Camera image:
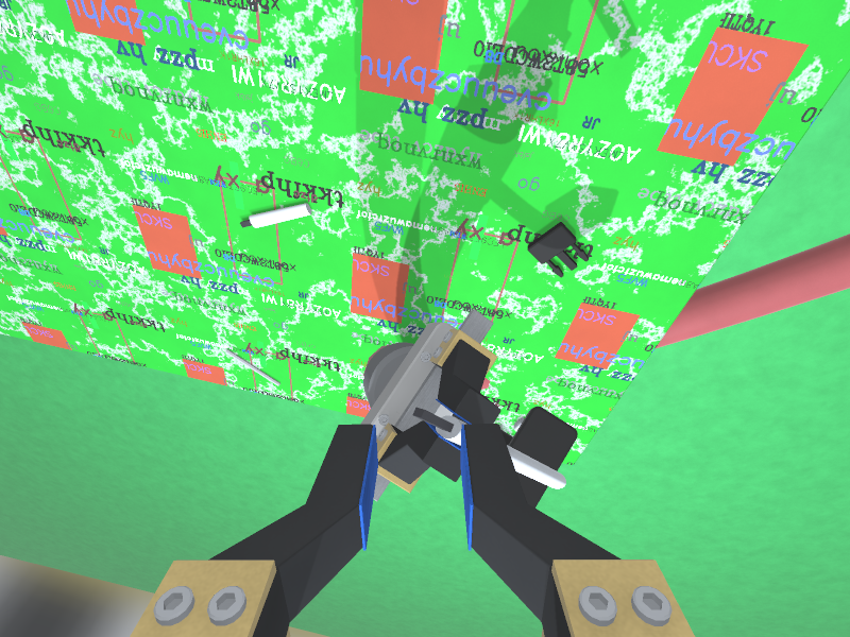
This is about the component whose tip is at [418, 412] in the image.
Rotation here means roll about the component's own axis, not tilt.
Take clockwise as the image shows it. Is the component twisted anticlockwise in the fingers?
yes
